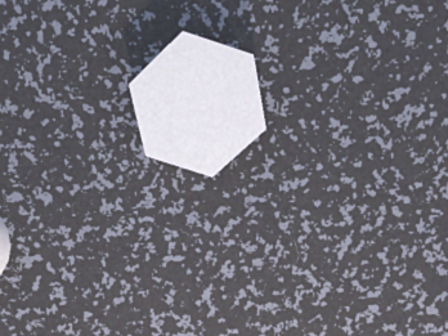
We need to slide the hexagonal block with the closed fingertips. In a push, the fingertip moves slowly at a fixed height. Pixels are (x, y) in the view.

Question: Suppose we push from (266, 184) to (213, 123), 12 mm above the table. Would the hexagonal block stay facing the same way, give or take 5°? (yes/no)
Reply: yes
